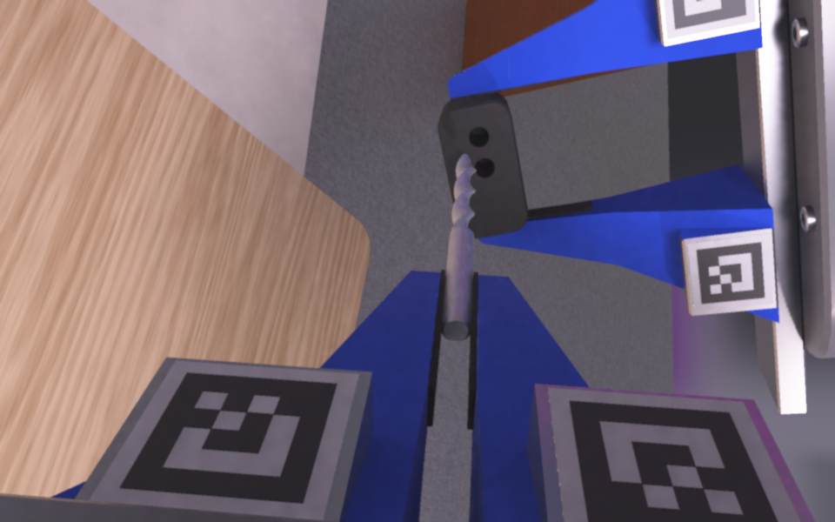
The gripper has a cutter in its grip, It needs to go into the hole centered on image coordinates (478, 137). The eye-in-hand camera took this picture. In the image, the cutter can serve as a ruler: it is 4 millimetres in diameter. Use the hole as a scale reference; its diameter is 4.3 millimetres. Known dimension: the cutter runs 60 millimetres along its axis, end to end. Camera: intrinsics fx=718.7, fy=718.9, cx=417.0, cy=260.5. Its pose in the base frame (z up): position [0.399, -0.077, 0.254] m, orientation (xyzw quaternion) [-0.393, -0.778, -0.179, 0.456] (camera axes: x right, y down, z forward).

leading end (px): [466, 162]
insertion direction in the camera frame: [0.08, -0.34, 0.94]
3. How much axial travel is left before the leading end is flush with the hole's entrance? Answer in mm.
Can't tell exactly when looking along the axis: roughly 0 to 16 mm. A side view would help.
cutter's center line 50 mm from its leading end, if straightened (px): [462, 239]
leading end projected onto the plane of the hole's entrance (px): [466, 155]
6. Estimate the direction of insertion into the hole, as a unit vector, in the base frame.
[-0.82, 0.42, -0.40]
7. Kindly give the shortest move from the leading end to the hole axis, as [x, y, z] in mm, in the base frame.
[-2.6, -2.1, 3.1]
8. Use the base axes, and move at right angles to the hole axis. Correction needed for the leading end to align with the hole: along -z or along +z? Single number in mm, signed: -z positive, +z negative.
-3.1
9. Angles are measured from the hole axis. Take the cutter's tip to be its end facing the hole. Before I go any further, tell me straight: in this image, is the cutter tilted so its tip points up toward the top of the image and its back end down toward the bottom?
Yes
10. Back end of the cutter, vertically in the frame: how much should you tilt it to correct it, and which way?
9°, up
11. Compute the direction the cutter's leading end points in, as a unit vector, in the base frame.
[-0.89, 0.29, -0.35]
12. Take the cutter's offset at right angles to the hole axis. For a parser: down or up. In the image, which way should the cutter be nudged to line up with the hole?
up
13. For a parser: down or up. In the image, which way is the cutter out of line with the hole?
down
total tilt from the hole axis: 9°
